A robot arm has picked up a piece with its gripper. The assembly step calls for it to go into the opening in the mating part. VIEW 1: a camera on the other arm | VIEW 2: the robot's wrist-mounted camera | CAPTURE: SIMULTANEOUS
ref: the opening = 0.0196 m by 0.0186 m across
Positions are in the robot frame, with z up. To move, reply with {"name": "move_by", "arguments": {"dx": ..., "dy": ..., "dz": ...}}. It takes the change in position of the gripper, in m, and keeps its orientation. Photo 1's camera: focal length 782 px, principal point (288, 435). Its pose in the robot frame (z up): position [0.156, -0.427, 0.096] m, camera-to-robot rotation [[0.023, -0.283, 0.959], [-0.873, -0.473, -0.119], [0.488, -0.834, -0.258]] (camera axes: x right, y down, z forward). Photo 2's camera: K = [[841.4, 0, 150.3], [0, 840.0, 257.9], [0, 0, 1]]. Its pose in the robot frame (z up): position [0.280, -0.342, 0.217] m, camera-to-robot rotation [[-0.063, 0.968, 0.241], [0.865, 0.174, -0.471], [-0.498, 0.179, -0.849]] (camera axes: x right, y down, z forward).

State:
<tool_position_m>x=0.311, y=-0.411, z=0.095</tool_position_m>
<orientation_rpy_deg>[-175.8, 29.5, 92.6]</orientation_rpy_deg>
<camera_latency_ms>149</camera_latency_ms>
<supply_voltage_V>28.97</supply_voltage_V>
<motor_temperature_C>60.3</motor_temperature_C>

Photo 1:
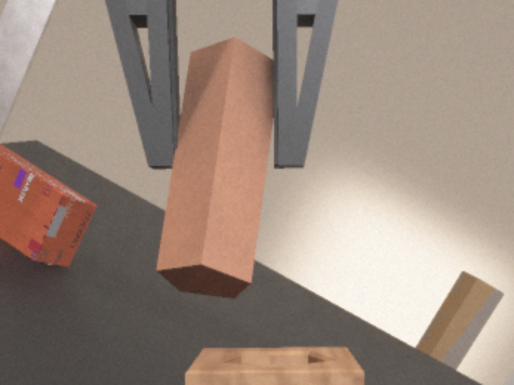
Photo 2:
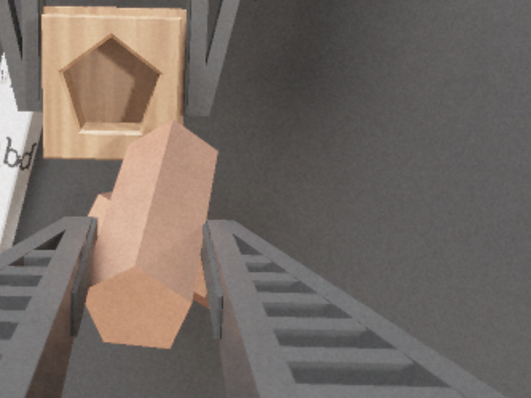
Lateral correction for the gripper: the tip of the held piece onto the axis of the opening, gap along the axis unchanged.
{"name": "move_by", "arguments": {"dx": -0.011, "dy": -0.011, "dz": 0.007}}
